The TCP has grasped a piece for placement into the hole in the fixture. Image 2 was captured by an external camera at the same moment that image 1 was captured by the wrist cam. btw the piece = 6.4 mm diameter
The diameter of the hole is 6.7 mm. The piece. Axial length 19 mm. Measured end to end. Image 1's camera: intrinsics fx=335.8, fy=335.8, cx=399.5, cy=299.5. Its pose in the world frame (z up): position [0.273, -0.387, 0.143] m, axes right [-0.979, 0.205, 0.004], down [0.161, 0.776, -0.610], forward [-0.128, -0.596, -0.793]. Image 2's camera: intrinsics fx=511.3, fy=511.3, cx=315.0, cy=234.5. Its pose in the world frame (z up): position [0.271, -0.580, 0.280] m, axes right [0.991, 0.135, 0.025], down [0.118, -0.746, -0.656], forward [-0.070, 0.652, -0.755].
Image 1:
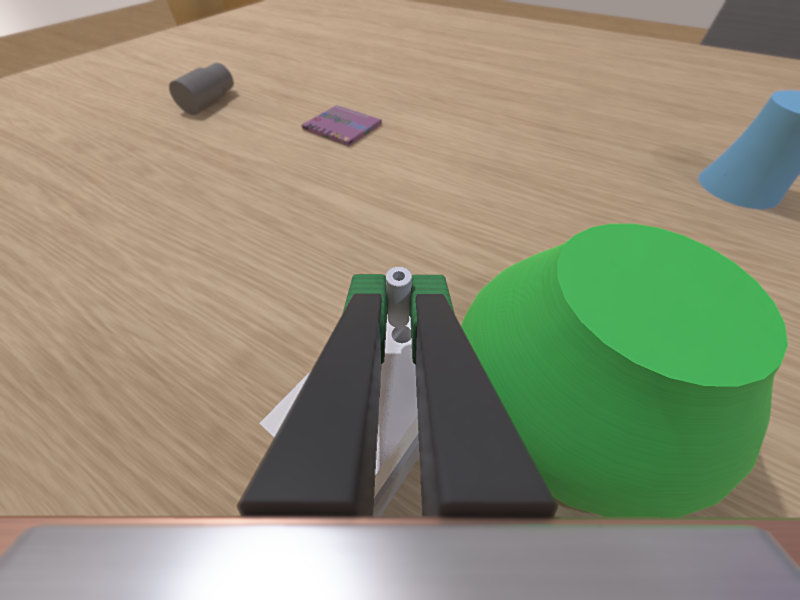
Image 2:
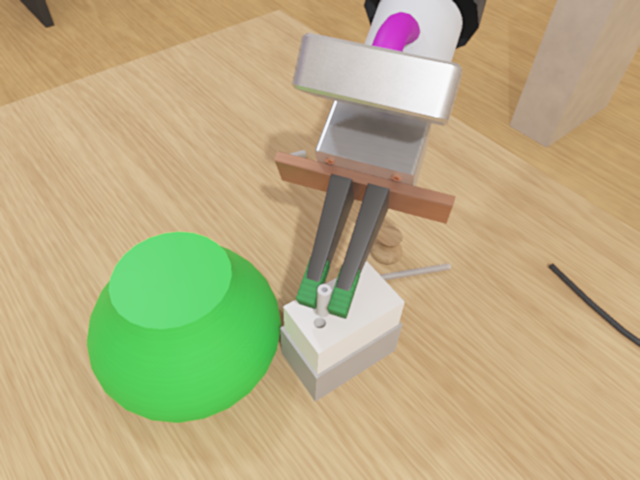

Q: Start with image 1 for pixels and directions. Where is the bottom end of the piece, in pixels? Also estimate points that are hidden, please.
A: (398, 318)

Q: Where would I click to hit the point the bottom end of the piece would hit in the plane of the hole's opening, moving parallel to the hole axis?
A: (398, 336)

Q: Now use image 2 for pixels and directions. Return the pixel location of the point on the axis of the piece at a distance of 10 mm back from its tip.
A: (323, 300)

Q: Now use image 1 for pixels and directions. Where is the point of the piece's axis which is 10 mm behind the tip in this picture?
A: (398, 297)

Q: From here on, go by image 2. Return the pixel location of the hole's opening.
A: (319, 322)

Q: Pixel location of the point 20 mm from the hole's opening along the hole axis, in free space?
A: (321, 301)

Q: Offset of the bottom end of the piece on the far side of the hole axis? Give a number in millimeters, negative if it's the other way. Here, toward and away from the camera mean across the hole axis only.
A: 0

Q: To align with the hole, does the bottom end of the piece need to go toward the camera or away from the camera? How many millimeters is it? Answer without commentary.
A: 0 mm

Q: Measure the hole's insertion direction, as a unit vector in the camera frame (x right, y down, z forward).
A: [-0.02, 0.66, 0.75]

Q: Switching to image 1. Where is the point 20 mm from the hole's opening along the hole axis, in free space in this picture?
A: (402, 294)

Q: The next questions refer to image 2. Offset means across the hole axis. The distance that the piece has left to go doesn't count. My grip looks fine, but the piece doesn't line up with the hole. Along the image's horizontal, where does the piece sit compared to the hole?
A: To the right of it.

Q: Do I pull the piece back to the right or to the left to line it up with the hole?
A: left

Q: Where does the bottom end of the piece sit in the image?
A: (322, 312)

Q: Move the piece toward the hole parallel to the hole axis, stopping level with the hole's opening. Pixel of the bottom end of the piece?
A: (322, 322)

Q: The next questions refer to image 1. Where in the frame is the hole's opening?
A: (402, 334)

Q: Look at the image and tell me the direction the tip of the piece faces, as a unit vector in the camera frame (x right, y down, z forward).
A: [-0.01, 0.60, 0.80]
